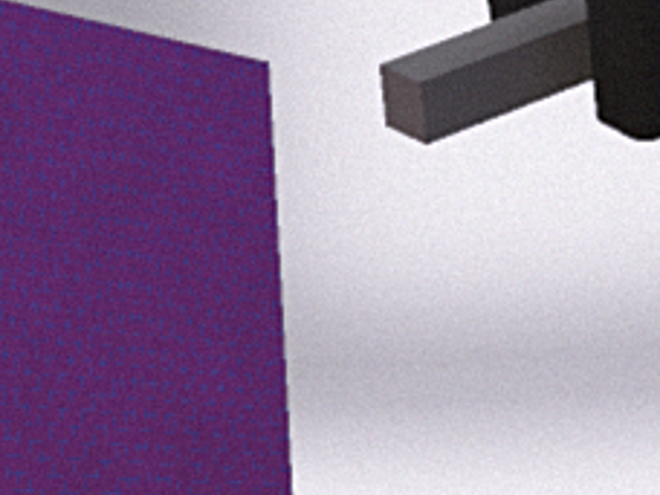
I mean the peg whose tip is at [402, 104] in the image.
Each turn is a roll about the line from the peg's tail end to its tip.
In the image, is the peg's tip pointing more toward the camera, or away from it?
toward
